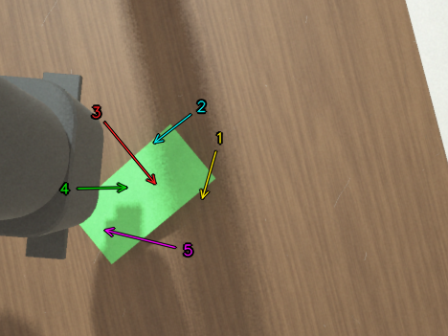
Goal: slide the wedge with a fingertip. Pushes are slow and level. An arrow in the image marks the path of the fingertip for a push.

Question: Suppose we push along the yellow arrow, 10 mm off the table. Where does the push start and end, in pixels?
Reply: From (215, 151) to (202, 198)

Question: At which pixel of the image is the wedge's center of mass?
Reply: (155, 184)

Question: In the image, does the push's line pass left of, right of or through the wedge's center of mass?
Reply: Right of it

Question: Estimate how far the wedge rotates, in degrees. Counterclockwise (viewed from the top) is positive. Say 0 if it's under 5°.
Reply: -26
